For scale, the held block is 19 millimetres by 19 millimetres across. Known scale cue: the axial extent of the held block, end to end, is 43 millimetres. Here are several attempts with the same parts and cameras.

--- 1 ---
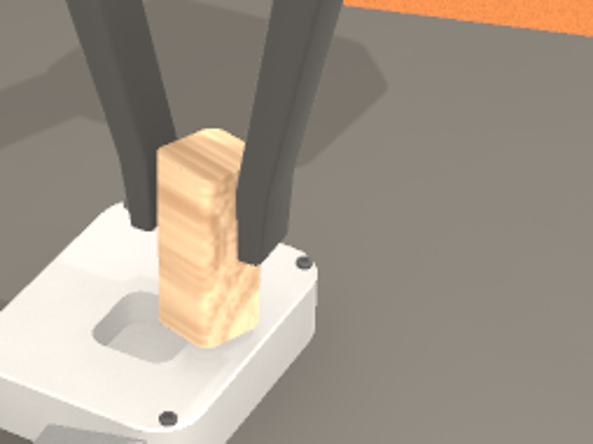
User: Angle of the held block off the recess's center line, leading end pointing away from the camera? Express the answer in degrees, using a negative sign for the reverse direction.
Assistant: -5
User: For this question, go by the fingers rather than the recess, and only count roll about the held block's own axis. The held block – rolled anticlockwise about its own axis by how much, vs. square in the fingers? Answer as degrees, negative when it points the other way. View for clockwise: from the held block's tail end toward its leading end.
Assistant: -19
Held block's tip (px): (208, 320)
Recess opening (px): (148, 326)

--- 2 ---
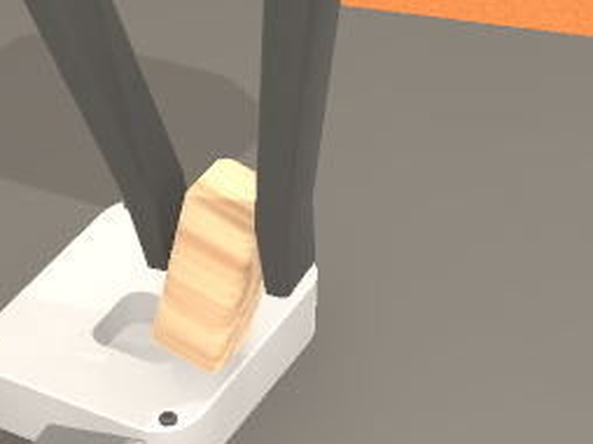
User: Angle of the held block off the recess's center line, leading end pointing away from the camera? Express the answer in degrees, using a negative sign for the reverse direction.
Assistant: 8
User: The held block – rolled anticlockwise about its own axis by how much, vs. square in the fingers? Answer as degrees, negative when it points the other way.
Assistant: 0
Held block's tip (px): (200, 334)
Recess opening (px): (148, 326)

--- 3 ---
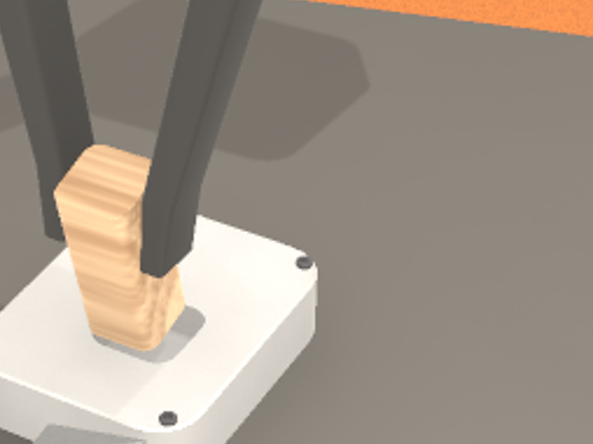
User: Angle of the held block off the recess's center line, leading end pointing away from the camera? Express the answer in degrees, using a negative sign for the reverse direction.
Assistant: 9
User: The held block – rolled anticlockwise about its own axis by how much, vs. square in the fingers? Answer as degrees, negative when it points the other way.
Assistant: 0
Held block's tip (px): (137, 315)
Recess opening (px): (148, 326)

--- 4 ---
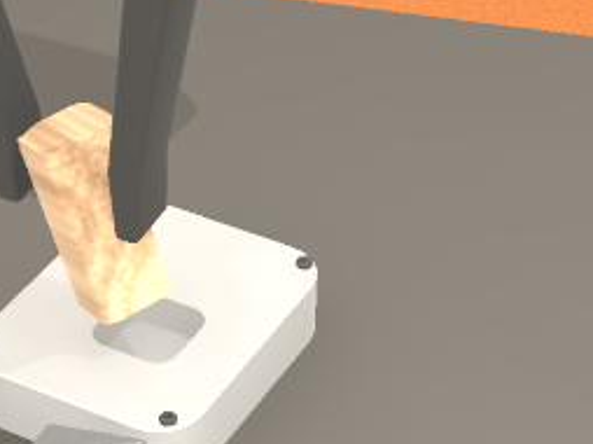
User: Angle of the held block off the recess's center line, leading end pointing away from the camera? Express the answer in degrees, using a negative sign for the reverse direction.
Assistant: -10
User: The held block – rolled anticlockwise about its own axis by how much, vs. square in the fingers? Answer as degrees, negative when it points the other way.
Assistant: -30
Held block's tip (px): (125, 296)
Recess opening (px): (148, 326)

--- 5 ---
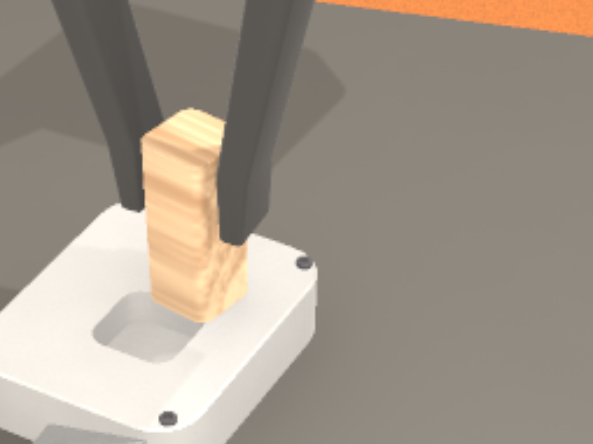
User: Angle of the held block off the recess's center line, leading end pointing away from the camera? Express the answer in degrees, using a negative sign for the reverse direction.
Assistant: -1
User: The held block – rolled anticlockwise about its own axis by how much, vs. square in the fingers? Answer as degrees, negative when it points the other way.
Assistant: -10
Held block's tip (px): (199, 292)
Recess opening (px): (148, 326)
